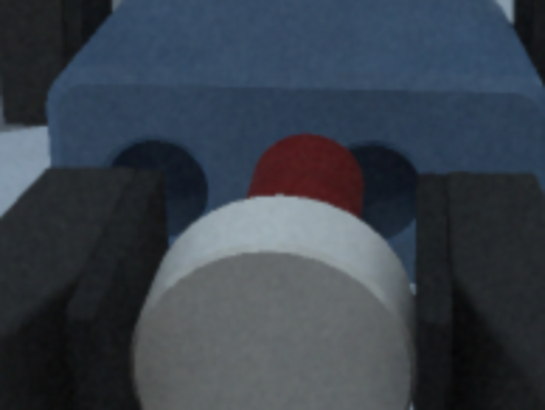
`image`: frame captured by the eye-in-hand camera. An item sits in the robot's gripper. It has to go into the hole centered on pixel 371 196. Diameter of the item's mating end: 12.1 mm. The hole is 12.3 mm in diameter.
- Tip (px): [307, 186]
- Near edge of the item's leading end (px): [308, 133]
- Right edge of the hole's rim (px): [422, 197]
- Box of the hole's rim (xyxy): [320, 147, 422, 243]
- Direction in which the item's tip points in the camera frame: [0.01, -0.41, 0.91]
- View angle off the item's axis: 22.7°

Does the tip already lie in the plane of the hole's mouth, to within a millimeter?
No
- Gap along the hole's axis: 12.8 mm
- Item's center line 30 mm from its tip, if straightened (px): [296, 301]
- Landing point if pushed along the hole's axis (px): [311, 149]

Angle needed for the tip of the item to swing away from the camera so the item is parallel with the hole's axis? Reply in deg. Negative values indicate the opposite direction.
3.0

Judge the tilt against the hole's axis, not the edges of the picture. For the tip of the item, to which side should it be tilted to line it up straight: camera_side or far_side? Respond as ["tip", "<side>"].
["tip", "far_side"]

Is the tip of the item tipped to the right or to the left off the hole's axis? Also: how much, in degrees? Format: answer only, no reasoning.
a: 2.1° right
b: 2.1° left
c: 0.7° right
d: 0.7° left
a

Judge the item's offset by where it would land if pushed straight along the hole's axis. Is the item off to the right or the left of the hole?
It's off to the left.

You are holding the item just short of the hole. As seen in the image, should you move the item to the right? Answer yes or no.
Yes

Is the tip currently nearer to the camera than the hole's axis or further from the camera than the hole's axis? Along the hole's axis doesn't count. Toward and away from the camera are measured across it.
Nearer
